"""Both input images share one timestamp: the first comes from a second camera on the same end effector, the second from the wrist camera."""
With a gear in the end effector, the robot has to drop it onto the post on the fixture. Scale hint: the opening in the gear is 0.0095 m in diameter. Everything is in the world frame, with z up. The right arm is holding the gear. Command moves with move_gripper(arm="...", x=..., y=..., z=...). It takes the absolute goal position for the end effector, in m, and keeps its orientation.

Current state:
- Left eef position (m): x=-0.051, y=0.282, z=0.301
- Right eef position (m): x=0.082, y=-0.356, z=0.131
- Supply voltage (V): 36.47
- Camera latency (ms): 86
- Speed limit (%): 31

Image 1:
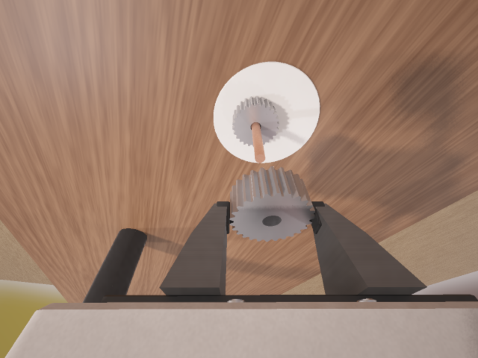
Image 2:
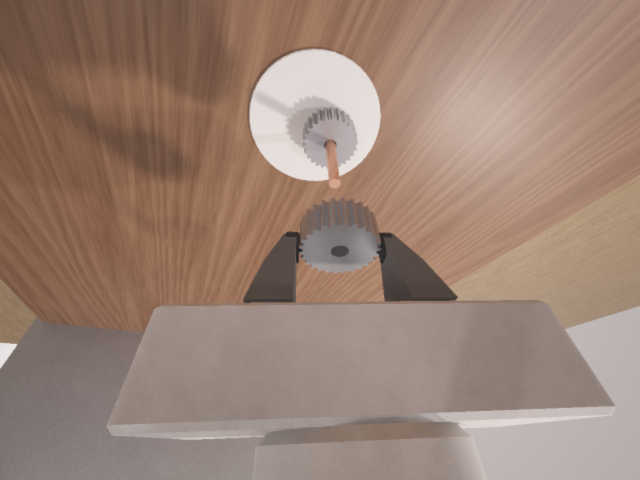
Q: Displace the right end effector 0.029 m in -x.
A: move_gripper(arm="right", x=0.053, y=-0.356, z=0.131)
